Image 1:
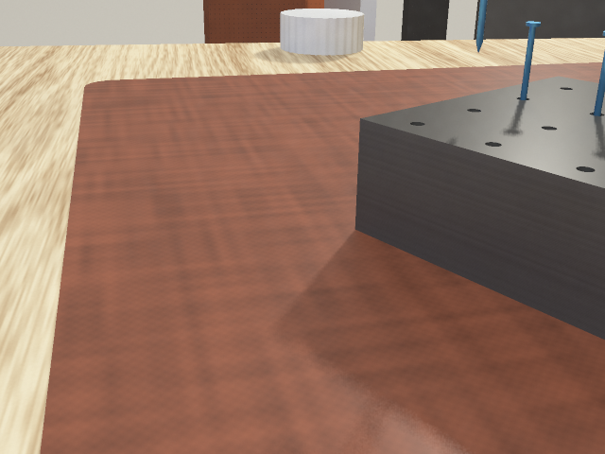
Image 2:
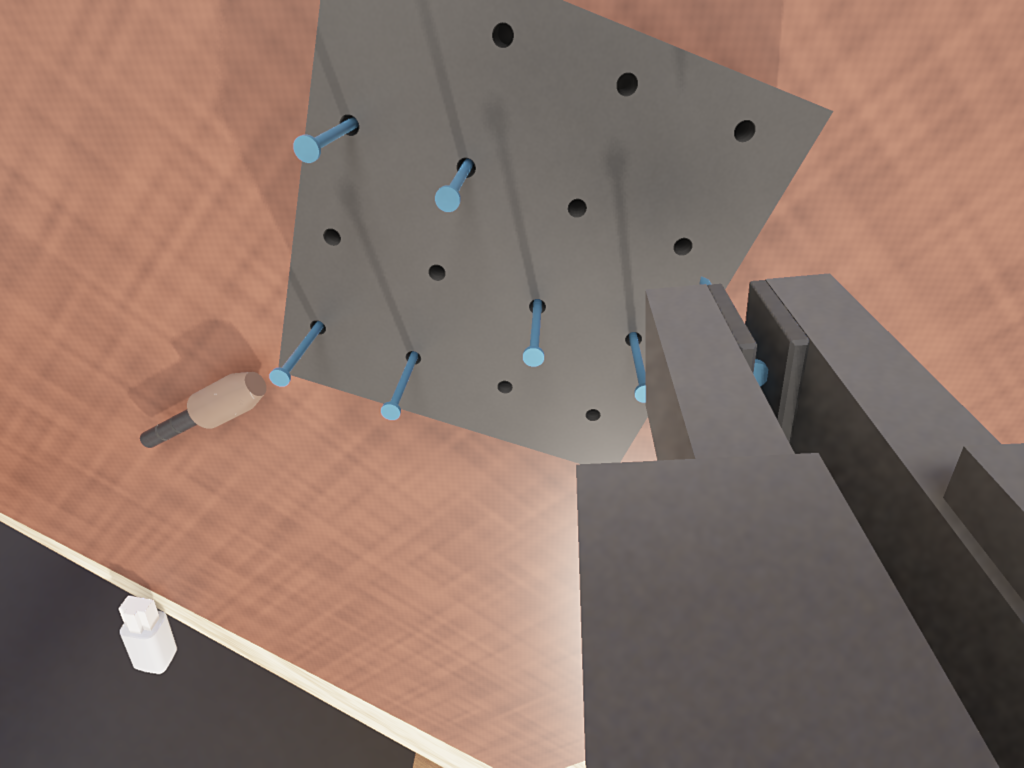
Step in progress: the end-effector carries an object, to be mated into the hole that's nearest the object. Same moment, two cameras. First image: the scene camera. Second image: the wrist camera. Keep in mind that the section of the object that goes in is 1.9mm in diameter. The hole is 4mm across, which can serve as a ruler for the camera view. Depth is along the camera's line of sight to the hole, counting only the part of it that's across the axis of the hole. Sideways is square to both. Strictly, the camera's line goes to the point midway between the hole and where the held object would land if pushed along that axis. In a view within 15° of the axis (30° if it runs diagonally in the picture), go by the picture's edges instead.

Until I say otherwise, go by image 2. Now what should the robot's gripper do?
It's lined up and straight, so push it straight in.
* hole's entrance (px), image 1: (474, 110)
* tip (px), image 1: (478, 52)
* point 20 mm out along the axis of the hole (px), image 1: (481, 38)
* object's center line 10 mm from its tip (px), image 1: (482, 15)
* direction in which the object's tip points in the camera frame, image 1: [-0.01, 0.92, 0.39]
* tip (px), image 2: (701, 277)
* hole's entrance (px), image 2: (682, 246)
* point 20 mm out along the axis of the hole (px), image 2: (702, 285)
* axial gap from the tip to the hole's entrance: 16 mm
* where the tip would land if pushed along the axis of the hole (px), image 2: (685, 246)
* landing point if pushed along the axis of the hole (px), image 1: (472, 110)

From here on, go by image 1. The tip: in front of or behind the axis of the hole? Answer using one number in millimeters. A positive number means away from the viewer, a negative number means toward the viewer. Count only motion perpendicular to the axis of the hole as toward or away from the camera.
0
